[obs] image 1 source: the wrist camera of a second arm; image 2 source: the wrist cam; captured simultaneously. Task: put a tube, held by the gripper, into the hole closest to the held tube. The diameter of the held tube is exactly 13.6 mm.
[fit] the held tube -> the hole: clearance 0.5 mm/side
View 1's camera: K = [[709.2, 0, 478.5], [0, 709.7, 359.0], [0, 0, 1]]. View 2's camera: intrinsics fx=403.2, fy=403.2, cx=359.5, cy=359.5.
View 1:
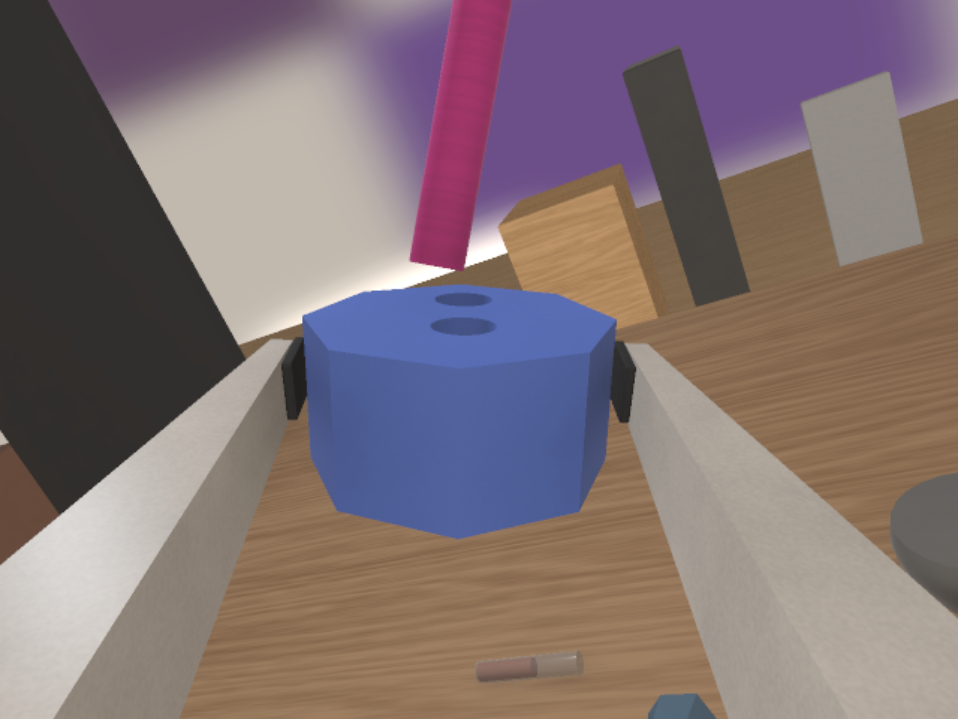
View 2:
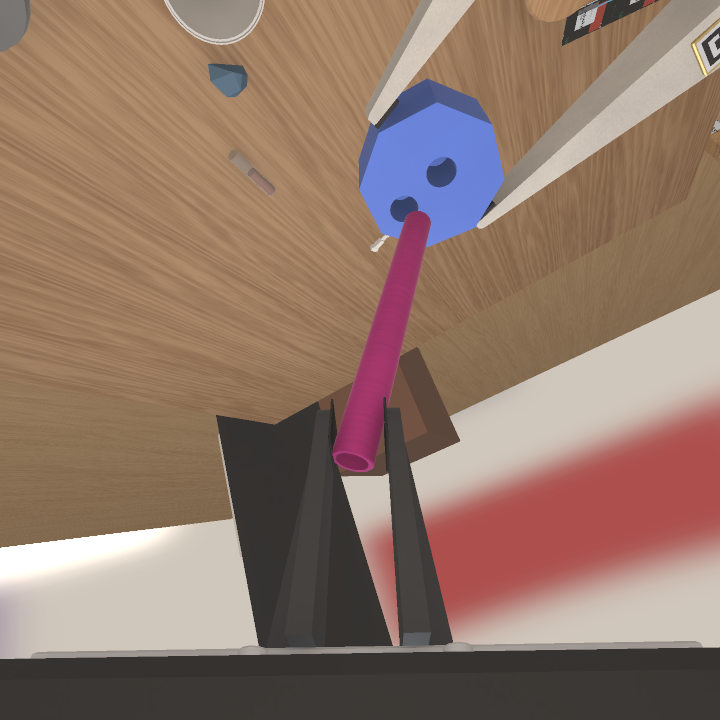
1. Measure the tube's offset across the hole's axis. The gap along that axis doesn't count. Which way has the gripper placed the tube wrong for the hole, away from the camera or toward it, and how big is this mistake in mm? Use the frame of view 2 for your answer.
Away from the camera, 4.4 mm.

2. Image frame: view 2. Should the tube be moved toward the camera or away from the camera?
toward the camera

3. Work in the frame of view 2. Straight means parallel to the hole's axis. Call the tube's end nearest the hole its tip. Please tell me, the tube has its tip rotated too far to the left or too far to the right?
Too far to the right.

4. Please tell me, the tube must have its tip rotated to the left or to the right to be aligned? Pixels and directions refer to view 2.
To the left.

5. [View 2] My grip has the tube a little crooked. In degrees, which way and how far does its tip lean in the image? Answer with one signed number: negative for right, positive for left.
-14°

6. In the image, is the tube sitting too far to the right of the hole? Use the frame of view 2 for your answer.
Yes

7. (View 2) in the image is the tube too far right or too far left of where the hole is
too far right
